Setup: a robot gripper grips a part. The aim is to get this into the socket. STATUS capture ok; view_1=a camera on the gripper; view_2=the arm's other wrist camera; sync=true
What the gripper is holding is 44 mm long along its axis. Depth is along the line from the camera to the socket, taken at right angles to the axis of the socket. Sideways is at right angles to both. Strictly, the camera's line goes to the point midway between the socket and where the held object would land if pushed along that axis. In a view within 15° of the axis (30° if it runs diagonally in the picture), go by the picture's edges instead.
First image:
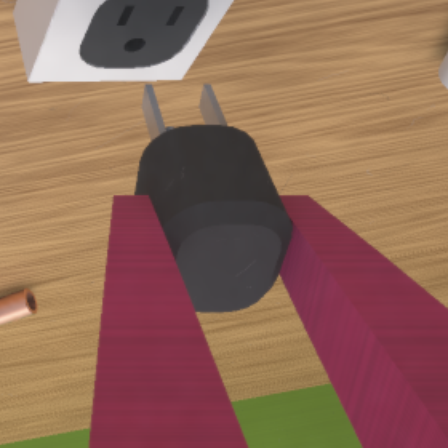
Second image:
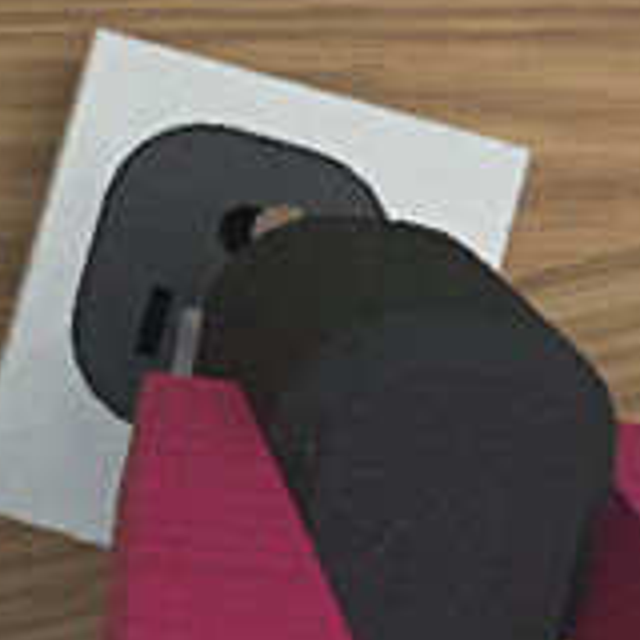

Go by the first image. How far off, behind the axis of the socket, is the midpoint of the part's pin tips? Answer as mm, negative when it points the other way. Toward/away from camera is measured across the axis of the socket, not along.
0
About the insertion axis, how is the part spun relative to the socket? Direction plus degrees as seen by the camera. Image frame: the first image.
CCW 9°
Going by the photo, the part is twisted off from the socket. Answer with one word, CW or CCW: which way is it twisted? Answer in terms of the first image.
CCW
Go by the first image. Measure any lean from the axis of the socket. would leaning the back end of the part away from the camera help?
yes
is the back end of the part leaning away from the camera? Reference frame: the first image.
no
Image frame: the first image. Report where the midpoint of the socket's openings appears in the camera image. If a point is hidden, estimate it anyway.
(142, 30)
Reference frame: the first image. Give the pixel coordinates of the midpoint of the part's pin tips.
(171, 112)
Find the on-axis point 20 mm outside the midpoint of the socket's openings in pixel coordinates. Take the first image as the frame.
(166, 97)
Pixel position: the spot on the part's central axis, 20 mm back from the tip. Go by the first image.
(192, 174)
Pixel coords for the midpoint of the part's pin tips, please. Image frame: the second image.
(267, 294)
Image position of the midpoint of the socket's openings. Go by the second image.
(231, 290)
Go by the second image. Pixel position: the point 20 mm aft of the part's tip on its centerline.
(333, 388)
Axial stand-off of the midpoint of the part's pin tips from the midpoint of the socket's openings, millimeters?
24 mm
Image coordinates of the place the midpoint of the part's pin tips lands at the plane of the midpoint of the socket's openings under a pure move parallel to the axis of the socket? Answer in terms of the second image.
(231, 290)
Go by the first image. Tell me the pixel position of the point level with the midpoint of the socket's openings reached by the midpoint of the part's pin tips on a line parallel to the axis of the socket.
(142, 29)
